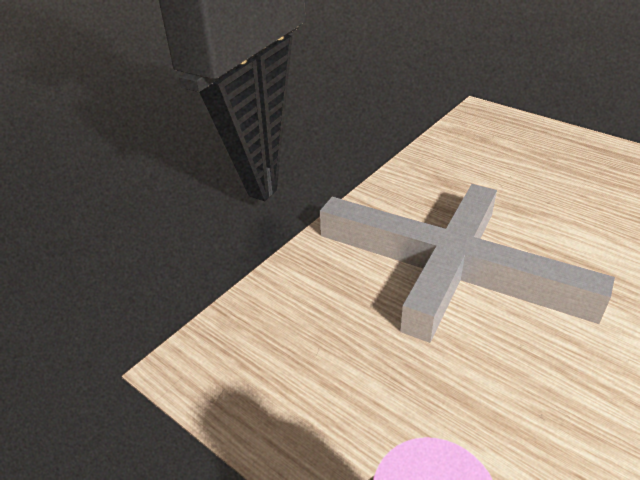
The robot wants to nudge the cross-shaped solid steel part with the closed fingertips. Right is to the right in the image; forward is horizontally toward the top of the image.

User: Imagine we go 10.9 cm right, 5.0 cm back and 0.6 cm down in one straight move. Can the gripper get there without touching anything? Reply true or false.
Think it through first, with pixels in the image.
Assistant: Path of the gripper's tip: (262, 193) to (451, 248)
Height above the table: 1.1 cm to 0.5 cm
After 4.0 cm, a finger hits the cross-shaped solid steel part at (332, 196).
Answer: false
